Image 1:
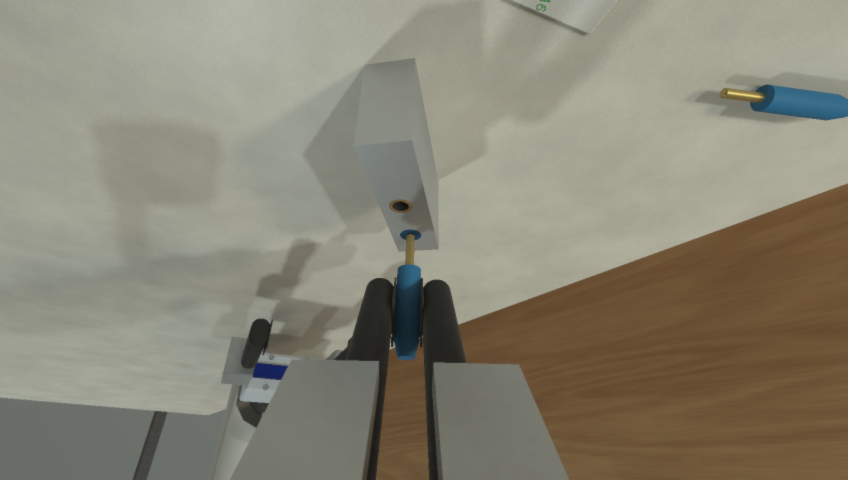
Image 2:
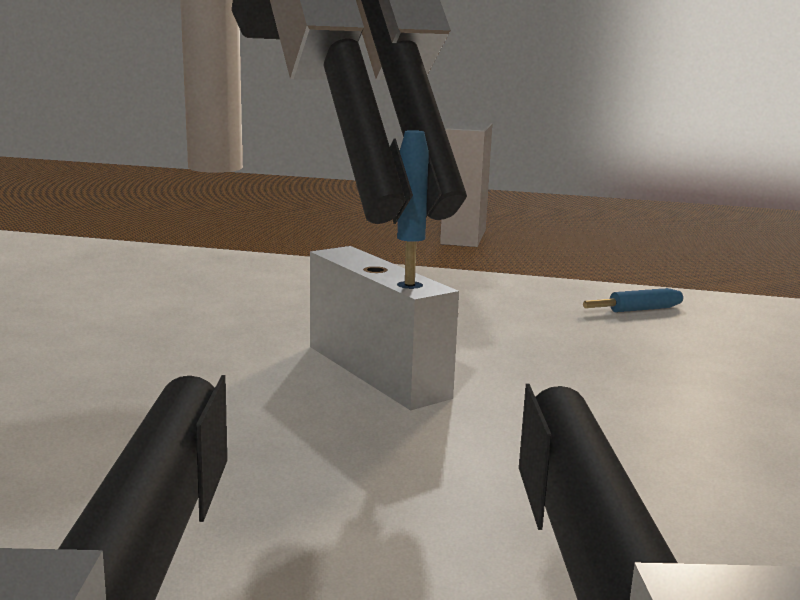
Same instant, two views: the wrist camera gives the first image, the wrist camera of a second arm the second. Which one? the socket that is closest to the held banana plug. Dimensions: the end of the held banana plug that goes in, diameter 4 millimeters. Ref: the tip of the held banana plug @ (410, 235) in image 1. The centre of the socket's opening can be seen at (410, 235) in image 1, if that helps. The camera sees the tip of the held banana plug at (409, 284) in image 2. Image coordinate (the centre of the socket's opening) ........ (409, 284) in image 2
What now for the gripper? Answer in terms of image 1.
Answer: It's lined up and straight, so slide it straight in.
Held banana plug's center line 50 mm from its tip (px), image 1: (406, 340)
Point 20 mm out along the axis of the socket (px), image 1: (409, 273)
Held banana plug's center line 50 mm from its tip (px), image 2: (414, 151)
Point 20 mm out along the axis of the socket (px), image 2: (411, 233)
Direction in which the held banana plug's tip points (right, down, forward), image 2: [-0.03, 0.95, 0.31]
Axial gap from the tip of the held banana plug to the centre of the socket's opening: 0 mm
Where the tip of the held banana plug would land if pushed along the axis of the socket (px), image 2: (409, 284)
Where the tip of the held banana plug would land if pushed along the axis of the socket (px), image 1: (410, 235)
